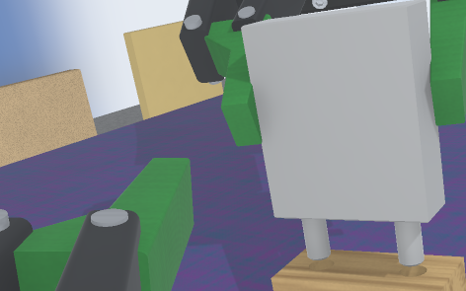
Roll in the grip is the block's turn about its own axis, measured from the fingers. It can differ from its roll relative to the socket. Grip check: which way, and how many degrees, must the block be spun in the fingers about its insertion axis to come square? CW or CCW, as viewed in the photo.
CCW 15.9°

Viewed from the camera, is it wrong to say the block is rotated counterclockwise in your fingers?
Yes
